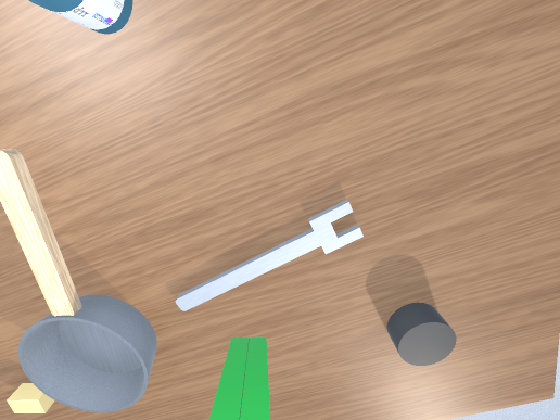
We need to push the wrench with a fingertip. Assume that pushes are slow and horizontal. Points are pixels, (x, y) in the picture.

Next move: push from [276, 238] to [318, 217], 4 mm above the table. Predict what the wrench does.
It slides along with almost no turn.
